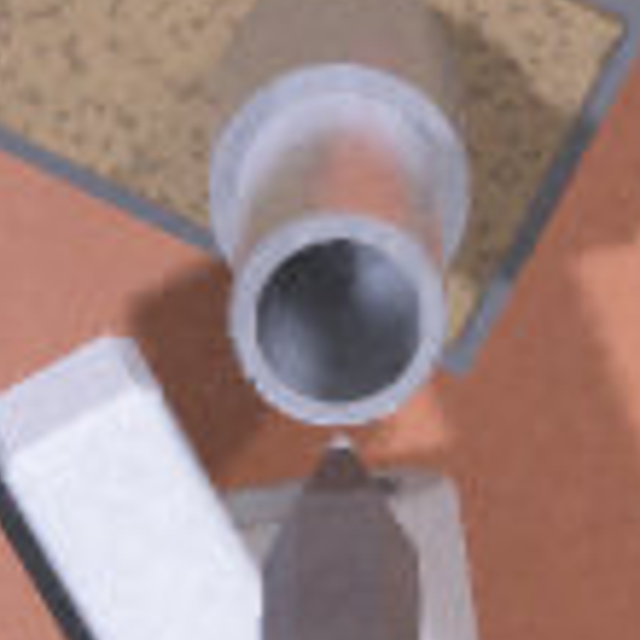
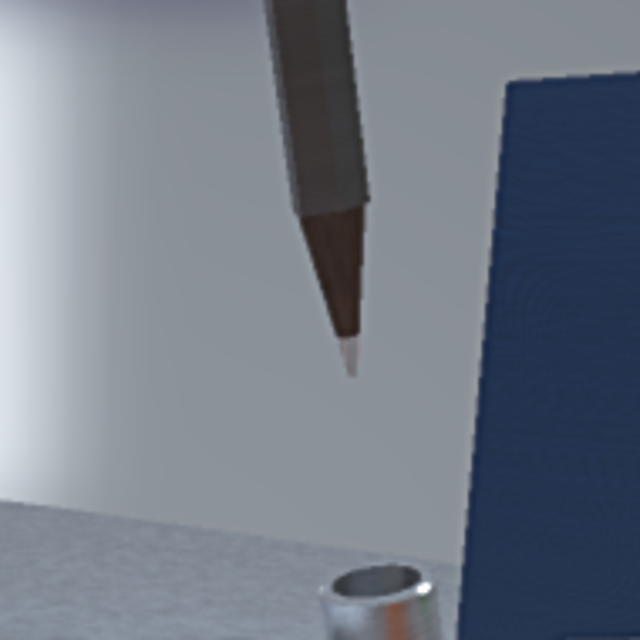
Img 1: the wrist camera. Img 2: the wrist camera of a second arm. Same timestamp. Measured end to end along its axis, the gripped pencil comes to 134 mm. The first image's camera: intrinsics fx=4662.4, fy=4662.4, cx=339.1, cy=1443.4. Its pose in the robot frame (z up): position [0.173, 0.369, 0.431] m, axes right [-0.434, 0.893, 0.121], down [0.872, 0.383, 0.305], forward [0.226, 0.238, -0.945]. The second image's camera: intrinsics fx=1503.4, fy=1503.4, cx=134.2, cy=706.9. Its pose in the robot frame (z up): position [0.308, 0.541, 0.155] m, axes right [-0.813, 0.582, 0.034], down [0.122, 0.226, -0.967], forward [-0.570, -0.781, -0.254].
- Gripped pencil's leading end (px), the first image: (340, 441)
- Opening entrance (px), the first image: (338, 322)
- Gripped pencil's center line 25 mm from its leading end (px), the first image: (340, 597)
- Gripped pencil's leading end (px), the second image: (353, 376)
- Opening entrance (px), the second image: (376, 581)
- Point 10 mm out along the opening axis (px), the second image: (365, 502)
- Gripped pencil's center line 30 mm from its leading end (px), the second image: (317, 99)
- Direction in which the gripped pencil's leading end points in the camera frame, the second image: [0.19, 0.90, 0.40]
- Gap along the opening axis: 24.9 mm
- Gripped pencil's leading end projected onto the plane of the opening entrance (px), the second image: (379, 578)
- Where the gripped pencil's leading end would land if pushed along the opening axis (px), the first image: (340, 308)

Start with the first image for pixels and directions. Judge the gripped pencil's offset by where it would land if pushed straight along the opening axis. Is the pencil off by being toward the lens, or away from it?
Toward the lens, 0.9 mm.

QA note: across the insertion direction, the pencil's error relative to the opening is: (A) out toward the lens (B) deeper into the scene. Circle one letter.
A
